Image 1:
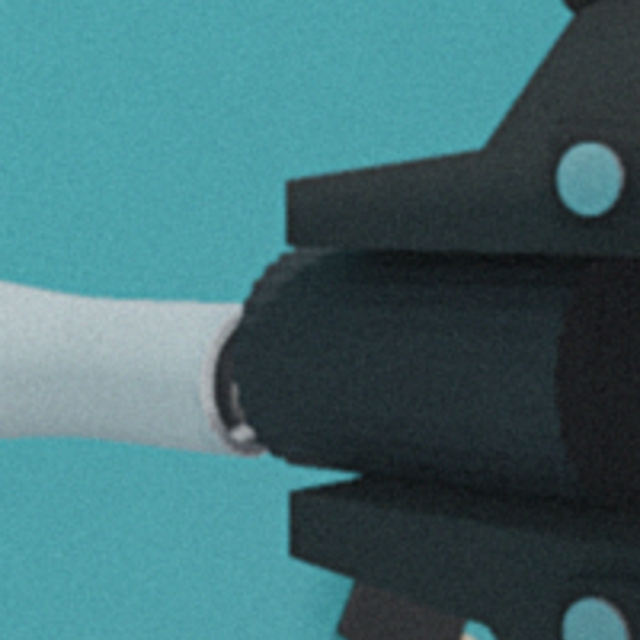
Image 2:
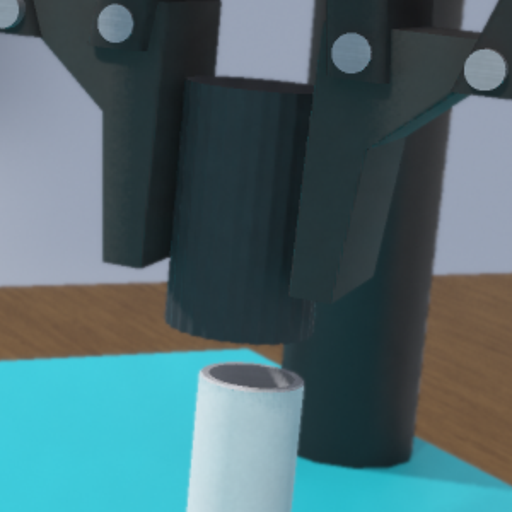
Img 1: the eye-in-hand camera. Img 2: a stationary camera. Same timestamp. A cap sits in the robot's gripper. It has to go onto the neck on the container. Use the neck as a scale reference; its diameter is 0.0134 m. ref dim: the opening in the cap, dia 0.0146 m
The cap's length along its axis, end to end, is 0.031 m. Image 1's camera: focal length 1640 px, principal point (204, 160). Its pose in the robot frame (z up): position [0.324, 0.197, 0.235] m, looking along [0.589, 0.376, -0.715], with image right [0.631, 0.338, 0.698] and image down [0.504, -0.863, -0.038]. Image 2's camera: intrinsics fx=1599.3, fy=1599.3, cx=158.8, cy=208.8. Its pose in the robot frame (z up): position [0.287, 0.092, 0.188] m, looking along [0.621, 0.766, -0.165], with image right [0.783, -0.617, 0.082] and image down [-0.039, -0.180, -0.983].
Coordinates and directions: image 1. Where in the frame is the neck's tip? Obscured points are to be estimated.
(256, 381)

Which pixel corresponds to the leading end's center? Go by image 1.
(310, 355)

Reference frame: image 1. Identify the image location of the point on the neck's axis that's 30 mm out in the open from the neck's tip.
(545, 404)

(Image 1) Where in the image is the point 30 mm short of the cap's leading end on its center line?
(618, 375)

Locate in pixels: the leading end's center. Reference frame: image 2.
(238, 325)

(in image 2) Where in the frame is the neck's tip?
(251, 375)

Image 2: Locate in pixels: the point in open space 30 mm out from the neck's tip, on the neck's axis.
(274, 141)

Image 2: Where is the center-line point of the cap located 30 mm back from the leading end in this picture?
(260, 91)

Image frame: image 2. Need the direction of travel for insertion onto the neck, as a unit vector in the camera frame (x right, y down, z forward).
[-0.08, 0.98, 0.16]

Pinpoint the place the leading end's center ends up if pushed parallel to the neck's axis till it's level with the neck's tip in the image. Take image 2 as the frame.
(234, 371)

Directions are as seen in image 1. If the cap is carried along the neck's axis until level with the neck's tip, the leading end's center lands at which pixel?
(259, 352)

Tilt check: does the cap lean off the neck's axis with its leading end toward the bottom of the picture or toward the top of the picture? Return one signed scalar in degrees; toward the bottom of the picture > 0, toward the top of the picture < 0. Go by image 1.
0.0

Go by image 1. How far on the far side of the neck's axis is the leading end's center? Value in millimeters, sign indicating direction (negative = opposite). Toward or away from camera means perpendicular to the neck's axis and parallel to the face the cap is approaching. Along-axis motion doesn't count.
+0.1

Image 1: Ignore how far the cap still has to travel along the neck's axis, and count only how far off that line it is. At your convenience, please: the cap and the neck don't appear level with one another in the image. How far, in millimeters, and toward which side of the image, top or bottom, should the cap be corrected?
Toward the bottom, 2.5 mm

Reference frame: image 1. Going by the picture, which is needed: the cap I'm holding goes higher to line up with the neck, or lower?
lower

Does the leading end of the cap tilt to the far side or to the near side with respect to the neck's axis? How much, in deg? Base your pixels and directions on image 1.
0.0 degrees
